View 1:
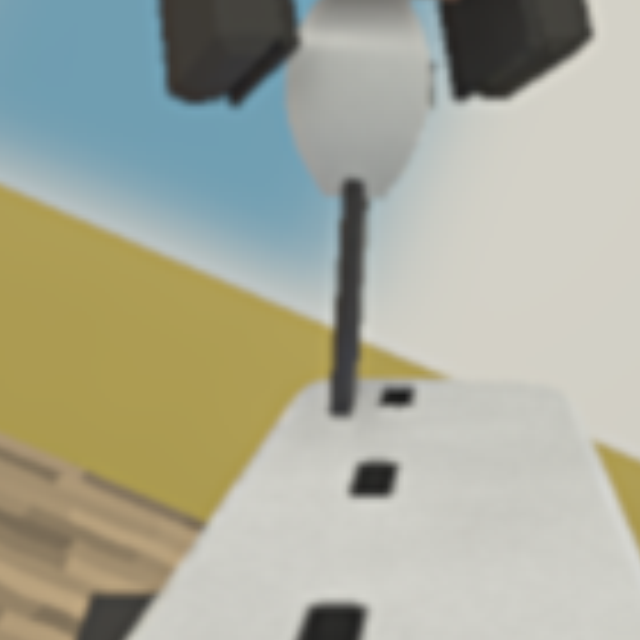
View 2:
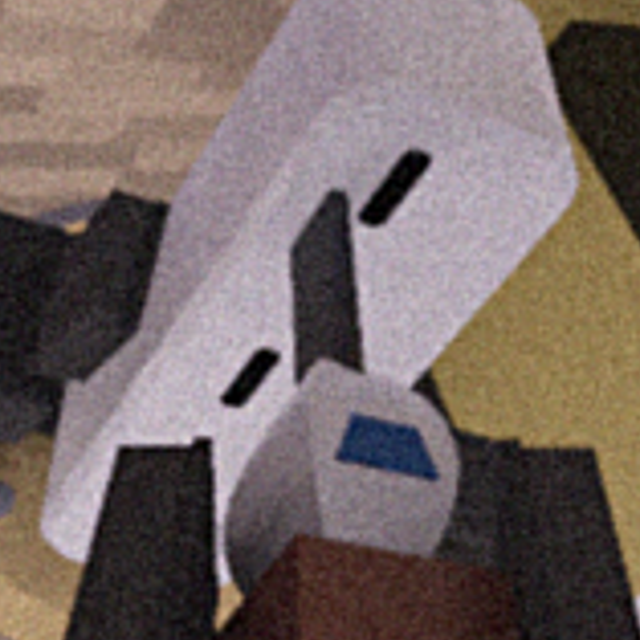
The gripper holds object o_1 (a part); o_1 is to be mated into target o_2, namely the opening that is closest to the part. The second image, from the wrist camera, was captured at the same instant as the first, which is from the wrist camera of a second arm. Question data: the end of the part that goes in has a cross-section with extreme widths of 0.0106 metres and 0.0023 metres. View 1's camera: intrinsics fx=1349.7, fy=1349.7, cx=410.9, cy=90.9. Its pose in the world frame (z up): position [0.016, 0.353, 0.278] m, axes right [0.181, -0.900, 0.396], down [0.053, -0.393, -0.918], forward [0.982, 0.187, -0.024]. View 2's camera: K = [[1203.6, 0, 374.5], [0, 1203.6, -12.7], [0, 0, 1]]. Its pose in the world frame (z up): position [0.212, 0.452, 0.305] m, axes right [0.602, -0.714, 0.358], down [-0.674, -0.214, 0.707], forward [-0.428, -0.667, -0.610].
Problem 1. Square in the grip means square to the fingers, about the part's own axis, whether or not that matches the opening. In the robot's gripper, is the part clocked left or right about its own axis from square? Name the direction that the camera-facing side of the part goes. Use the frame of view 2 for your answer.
right
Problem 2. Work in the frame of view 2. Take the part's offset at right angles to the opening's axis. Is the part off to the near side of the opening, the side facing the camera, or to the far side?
far
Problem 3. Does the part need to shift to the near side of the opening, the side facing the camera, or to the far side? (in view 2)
near
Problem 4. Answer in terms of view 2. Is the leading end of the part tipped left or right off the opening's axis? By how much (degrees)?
2.2° left
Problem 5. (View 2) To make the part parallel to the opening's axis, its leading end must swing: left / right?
right
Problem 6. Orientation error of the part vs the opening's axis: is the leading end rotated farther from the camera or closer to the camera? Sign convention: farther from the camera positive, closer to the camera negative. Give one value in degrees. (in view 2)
-1.2
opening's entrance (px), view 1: (397, 396)
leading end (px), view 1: (343, 407)
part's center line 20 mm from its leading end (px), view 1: (356, 193)
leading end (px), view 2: (318, 221)
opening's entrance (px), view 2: (394, 189)
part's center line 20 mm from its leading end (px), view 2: (329, 392)
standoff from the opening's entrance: 0.2 mm
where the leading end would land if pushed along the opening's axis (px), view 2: (318, 220)
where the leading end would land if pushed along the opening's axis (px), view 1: (343, 409)
